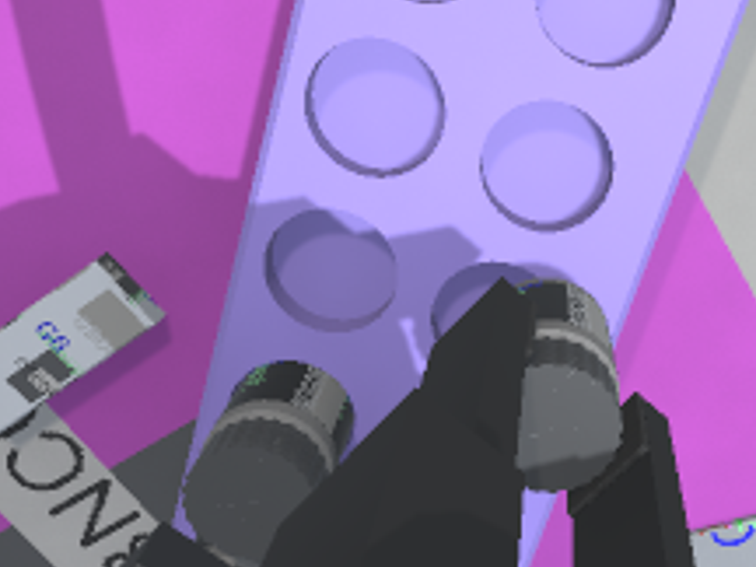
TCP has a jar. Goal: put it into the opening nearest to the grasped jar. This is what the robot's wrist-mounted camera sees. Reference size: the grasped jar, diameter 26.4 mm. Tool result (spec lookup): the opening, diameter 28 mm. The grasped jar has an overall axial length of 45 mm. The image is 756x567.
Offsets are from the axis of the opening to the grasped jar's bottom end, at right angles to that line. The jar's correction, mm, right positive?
-11.1 mm
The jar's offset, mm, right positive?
11.1 mm
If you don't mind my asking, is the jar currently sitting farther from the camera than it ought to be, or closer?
closer
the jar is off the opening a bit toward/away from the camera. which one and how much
toward, 1.6 mm
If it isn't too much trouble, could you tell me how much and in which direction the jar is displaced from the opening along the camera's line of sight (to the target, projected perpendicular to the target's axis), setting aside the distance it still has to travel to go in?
1.6 mm toward the camera
